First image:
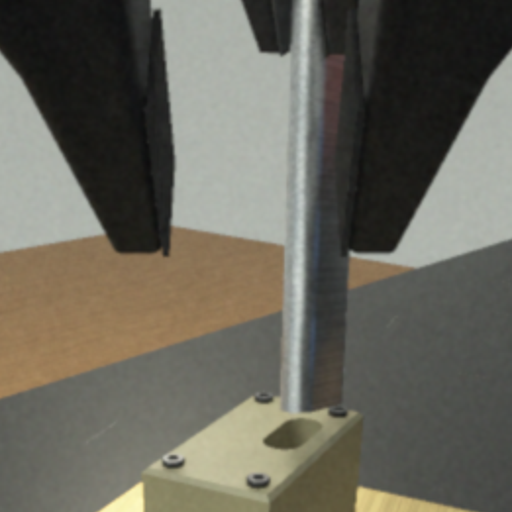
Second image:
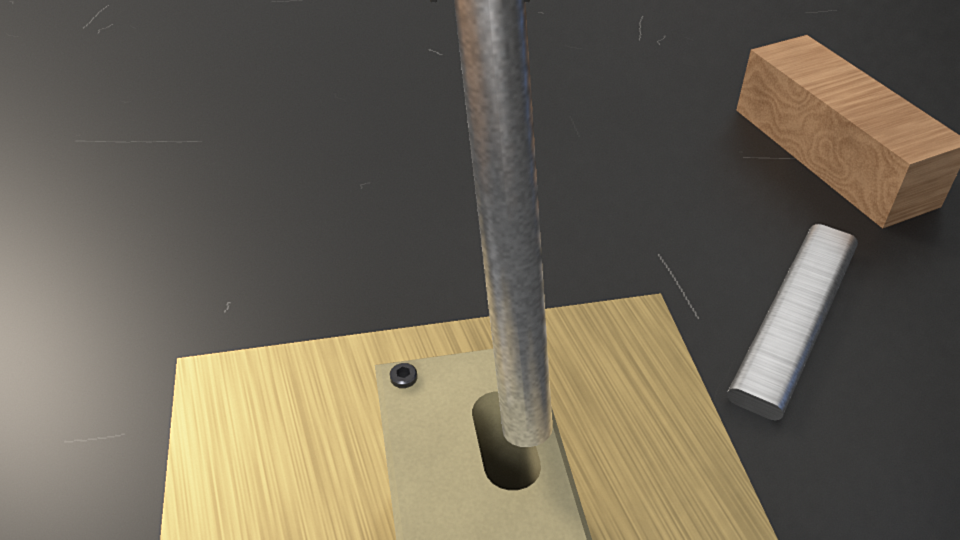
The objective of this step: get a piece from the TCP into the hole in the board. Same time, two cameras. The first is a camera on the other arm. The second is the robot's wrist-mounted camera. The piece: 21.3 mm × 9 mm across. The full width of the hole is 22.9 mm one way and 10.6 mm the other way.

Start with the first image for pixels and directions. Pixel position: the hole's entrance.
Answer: (293, 433)
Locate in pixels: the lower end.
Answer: (311, 406)
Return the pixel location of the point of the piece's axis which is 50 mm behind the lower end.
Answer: (320, 195)
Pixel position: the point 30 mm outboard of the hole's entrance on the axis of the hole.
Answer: (298, 318)
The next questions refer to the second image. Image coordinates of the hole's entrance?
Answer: (505, 438)
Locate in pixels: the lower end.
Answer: (526, 403)
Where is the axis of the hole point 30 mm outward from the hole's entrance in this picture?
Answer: (509, 331)
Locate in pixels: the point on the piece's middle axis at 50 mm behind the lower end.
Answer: (505, 167)
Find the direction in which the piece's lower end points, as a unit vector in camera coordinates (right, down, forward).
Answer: [0.09, 0.81, 0.58]
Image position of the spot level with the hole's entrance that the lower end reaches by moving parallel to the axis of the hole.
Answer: (524, 428)
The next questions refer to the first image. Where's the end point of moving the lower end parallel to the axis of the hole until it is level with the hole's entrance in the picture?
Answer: (310, 434)
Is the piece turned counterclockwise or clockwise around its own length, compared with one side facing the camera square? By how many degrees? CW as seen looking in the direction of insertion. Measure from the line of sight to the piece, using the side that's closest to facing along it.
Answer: Clockwise, 32.6°
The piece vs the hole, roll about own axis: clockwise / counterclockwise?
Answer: Clockwise
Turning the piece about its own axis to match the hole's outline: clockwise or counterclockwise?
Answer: Counterclockwise
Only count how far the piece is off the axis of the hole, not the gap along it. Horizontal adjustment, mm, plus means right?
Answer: -4.4 mm
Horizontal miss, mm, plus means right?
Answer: 4.4 mm
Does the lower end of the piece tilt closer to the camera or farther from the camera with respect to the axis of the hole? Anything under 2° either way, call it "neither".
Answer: Closer
